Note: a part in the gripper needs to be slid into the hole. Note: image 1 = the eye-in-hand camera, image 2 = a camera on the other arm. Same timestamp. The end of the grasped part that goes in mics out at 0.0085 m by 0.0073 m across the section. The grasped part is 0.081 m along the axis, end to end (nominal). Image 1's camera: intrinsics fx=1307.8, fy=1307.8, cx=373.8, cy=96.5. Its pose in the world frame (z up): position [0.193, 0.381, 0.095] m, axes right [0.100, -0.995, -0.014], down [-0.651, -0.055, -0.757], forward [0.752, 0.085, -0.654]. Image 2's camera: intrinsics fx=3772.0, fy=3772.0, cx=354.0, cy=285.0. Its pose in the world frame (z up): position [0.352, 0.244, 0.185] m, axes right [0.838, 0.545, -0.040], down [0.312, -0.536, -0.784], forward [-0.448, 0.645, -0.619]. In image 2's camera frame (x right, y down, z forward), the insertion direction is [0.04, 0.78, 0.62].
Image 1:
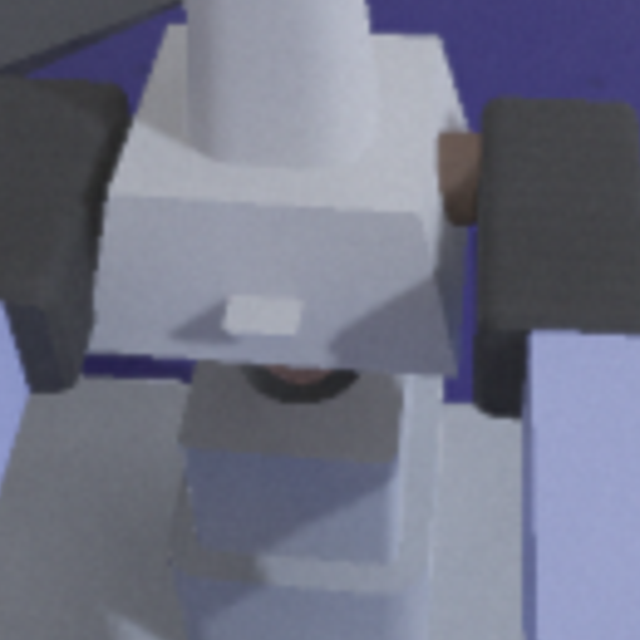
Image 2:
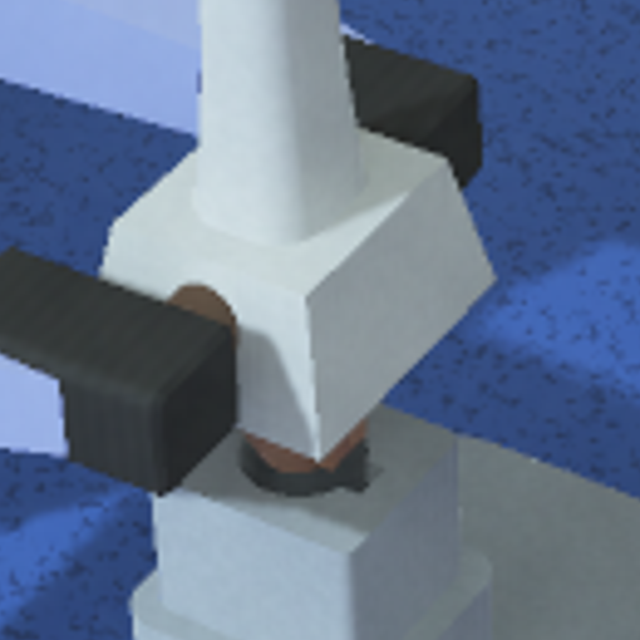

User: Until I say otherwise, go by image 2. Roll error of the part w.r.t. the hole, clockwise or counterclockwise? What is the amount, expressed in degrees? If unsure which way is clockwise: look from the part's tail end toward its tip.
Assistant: 0°
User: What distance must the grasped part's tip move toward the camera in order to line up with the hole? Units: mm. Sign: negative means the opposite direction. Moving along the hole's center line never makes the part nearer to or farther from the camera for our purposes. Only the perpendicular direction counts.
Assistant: 0.2
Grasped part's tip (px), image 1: (303, 354)
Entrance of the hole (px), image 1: (303, 350)
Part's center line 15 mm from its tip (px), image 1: (290, 186)
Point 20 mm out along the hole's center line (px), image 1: (285, 117)
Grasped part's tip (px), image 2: (297, 449)
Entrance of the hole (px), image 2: (303, 453)
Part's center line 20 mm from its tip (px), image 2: (281, 200)
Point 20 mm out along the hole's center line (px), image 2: (287, 203)
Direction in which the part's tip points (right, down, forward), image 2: [0.04, 0.78, 0.62]
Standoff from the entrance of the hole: 0.2 mm
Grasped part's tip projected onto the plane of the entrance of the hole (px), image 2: (297, 451)
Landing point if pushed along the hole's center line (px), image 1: (303, 355)
